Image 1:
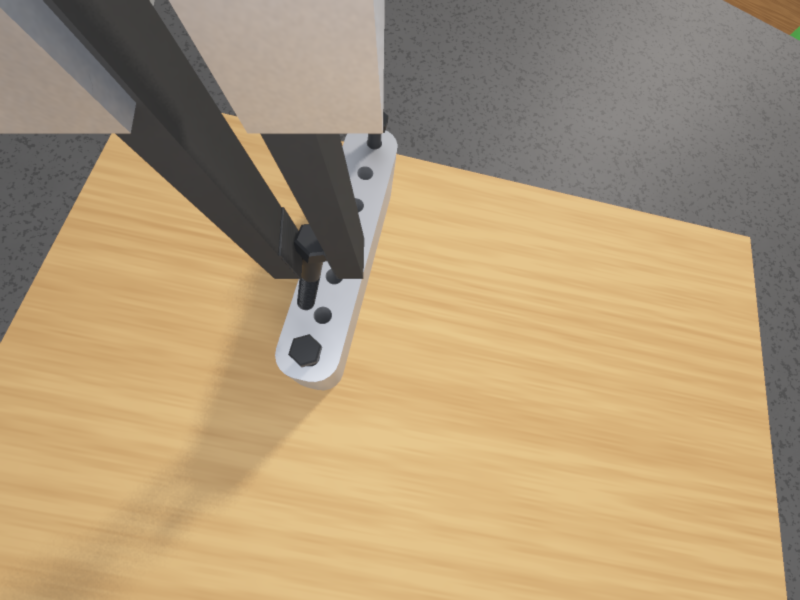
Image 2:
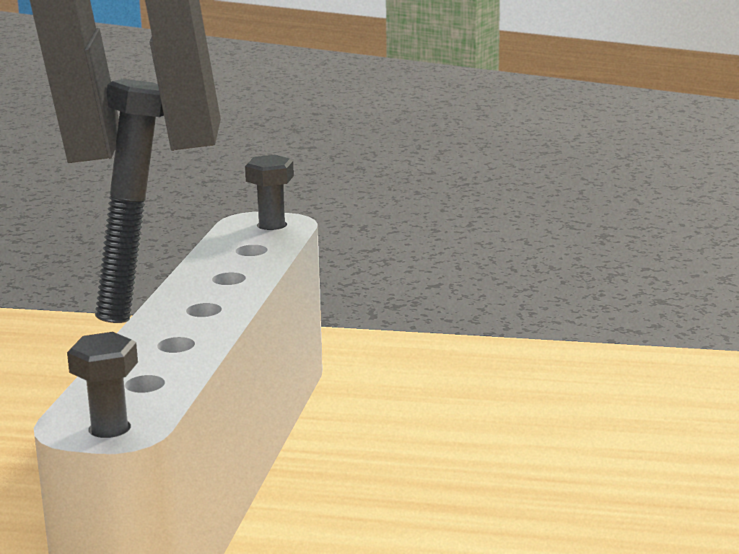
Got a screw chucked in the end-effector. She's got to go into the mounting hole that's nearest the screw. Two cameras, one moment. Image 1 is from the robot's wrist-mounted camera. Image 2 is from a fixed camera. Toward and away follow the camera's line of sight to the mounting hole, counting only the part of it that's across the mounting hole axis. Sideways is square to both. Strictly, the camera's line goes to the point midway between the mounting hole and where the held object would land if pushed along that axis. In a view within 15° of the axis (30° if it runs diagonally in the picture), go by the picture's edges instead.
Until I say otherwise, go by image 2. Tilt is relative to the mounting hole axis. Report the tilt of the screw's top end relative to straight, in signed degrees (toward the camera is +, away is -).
-5°

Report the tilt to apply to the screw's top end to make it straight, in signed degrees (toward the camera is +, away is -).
+5°

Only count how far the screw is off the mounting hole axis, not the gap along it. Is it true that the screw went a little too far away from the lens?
Yes

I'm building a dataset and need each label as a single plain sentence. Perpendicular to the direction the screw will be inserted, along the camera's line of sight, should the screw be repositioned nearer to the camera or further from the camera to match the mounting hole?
It should be repositioned nearer to the camera.

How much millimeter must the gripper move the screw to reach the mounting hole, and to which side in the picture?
5.9 mm to the right

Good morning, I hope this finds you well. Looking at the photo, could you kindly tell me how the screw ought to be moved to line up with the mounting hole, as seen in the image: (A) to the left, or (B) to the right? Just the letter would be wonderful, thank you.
B

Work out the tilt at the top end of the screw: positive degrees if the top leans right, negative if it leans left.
+12°

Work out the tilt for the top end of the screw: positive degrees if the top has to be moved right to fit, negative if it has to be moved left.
-12°
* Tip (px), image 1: (305, 302)
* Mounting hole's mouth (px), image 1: (322, 315)
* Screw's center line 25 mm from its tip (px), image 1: (310, 276)
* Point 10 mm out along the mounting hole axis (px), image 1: (320, 309)
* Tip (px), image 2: (112, 317)
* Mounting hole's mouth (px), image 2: (144, 383)
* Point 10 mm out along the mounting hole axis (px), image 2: (141, 343)
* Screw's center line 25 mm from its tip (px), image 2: (125, 209)
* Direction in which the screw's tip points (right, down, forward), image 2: [-0.16, 0.95, 0.25]
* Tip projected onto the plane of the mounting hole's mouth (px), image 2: (118, 381)
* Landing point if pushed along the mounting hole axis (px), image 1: (310, 312)

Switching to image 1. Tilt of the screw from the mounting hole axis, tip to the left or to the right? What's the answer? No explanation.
Left

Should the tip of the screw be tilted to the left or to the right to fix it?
The tip should be tilted to the right.
